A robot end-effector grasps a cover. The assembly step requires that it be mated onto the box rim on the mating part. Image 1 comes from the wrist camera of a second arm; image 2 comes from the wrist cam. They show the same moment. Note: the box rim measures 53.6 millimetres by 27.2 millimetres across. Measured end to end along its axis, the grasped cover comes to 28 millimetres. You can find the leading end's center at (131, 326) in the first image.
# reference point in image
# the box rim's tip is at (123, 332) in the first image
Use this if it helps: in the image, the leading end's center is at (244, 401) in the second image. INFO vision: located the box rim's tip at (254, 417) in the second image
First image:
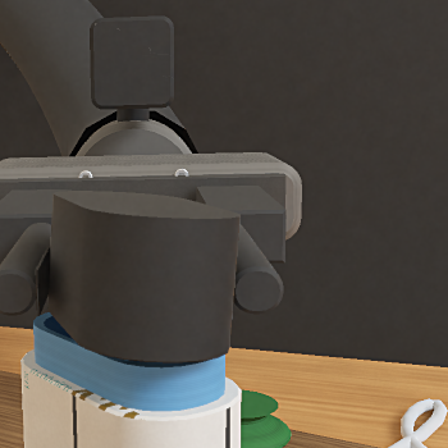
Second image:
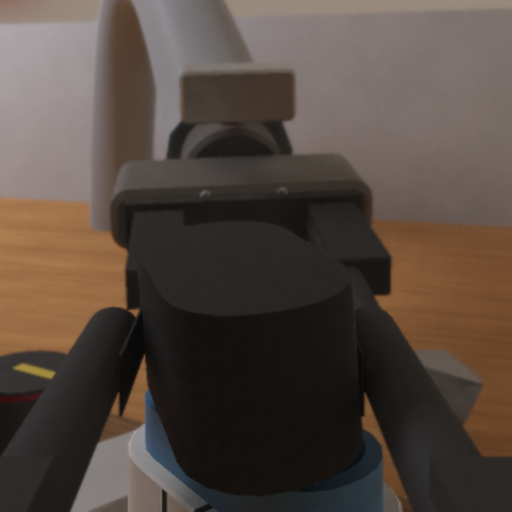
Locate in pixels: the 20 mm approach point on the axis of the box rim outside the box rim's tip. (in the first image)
(121, 247)

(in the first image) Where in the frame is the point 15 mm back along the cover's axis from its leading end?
(135, 261)

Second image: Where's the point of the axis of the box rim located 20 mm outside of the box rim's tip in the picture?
(254, 312)

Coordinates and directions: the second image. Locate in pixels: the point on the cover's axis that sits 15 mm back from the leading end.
(238, 326)

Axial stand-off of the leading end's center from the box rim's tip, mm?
2 mm

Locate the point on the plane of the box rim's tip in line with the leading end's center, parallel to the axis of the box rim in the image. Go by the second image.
(244, 412)

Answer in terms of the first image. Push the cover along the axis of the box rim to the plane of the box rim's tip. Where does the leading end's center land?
(131, 335)

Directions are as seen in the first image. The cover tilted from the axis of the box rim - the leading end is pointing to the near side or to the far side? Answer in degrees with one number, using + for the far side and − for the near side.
-3

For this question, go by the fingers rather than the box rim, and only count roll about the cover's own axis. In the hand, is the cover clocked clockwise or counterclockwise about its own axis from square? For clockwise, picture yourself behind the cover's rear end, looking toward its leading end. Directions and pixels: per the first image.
counterclockwise

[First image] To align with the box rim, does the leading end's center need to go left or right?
left

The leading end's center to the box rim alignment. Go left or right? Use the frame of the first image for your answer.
left

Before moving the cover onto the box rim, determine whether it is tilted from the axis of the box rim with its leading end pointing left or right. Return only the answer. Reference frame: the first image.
left

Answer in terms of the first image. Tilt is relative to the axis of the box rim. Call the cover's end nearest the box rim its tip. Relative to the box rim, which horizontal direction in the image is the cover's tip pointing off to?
Left

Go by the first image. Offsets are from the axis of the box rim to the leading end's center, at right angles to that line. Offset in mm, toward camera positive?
2 mm

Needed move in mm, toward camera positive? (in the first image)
-2 mm

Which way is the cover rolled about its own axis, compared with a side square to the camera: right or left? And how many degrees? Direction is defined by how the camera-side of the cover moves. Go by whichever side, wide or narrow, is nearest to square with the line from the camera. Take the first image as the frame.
18° right

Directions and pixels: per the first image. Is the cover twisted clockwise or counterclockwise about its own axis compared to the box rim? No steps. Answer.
clockwise

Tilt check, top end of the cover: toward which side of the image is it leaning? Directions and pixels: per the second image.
Left
